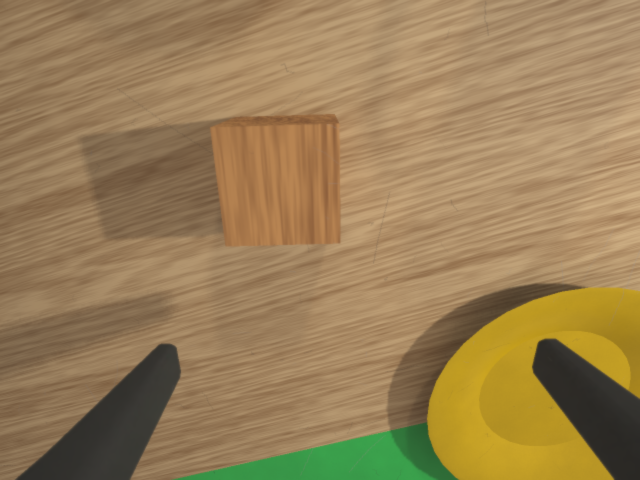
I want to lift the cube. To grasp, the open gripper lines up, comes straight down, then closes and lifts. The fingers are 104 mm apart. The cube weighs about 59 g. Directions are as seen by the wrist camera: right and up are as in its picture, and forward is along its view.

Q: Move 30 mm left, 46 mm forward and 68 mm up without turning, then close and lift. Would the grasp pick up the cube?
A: Yes
